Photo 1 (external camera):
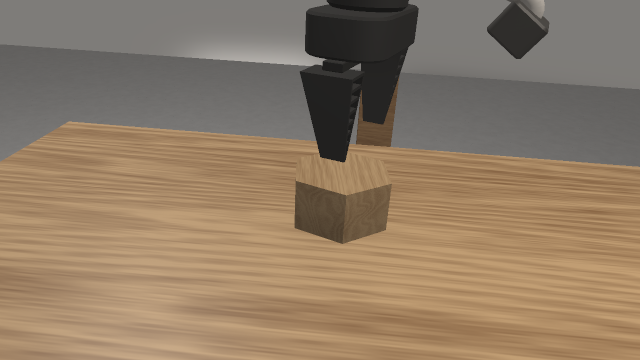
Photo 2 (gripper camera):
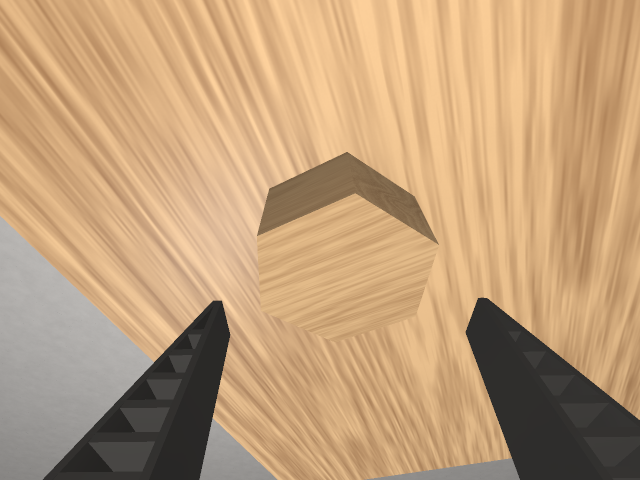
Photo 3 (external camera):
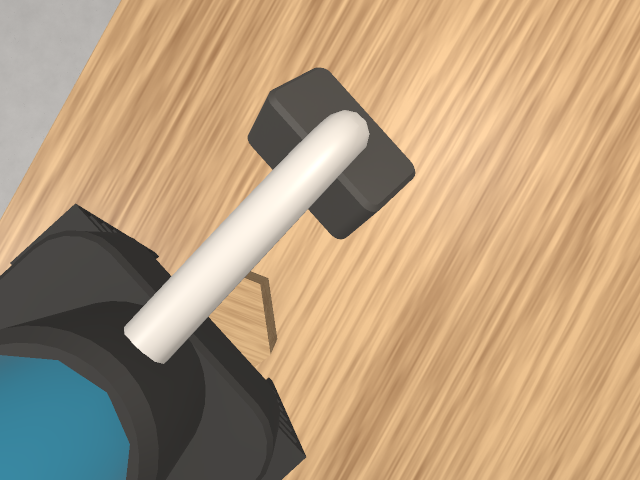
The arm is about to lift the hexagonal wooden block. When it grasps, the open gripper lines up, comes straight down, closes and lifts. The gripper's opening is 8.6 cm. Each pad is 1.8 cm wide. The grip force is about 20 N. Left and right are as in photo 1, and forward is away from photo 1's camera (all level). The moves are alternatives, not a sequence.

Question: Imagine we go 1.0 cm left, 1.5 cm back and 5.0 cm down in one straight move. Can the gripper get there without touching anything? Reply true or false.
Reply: false

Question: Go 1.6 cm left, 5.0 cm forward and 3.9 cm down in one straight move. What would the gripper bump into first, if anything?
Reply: The hexagonal wooden block

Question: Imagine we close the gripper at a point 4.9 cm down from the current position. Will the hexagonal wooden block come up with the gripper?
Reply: Yes.

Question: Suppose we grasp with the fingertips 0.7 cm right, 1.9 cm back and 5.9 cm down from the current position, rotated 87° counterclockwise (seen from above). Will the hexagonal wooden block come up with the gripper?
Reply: No.

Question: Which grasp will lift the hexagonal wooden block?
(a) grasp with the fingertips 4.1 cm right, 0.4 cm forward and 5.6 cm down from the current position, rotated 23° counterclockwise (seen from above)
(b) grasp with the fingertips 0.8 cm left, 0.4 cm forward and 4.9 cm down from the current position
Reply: (b)

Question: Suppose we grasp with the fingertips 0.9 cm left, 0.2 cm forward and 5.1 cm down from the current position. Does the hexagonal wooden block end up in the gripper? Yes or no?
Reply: Yes

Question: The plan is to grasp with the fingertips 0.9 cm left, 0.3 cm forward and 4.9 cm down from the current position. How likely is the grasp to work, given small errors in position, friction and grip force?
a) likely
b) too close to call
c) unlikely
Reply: a

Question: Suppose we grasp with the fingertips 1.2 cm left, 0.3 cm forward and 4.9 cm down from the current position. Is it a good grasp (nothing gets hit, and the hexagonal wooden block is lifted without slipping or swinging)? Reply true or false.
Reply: true

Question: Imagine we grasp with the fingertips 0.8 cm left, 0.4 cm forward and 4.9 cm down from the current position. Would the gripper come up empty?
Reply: No
